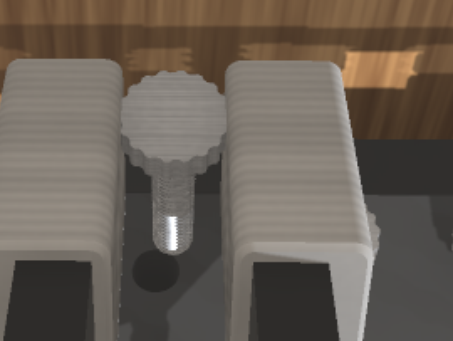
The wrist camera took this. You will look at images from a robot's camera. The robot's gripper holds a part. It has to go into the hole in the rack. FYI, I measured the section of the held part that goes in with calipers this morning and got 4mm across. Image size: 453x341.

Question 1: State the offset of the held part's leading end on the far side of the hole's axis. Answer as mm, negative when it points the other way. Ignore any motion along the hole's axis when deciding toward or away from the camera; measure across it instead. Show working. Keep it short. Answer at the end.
Leading end at [172, 238], hole at [155, 270]
Gap along the axis ≈ 6.4 mm
Pushed straight in, it lands at [172, 268]
Its miss has a component of 1.8 px further from the camera
Scale that way ≈ 8.65 px/mm
Offset = 1.8 / 8.65 = 0.2 mm
=> +0.2
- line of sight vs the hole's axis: 28°
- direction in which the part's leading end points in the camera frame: [-0.01, 0.57, 0.82]
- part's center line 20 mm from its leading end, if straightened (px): [173, 122]
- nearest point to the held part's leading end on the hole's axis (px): [155, 240]
